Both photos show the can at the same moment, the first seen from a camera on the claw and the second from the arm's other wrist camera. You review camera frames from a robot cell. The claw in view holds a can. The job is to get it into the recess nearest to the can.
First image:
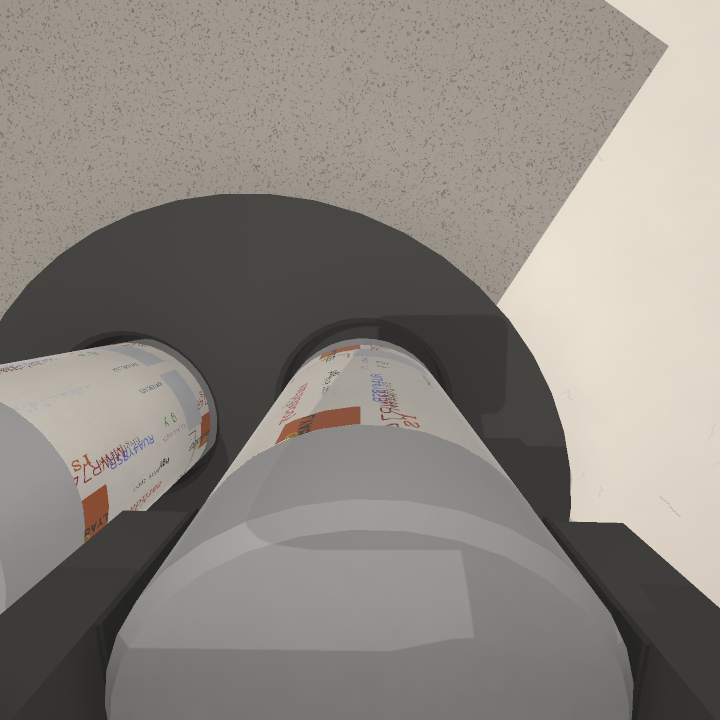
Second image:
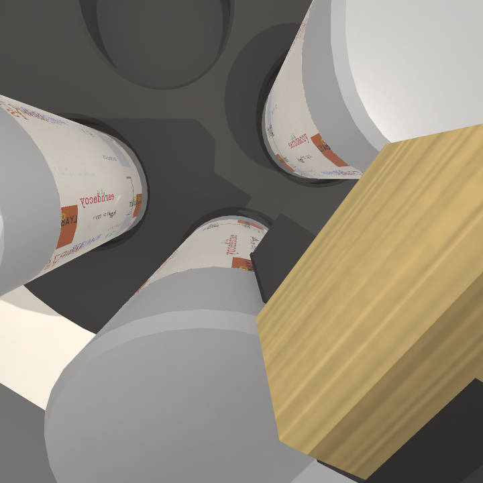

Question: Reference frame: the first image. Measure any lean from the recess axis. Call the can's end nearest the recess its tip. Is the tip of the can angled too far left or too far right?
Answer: Too far left
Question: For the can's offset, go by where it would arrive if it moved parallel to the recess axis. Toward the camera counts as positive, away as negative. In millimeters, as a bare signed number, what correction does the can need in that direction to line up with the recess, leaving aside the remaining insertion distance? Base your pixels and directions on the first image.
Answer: 2
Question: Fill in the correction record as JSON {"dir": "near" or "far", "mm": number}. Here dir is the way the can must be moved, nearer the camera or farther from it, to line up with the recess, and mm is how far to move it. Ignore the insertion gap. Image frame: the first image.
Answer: {"dir": "near", "mm": 2}
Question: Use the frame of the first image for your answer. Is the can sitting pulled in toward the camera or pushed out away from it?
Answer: Pushed out away from the camera, 2 mm.
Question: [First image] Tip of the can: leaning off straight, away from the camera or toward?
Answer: Toward
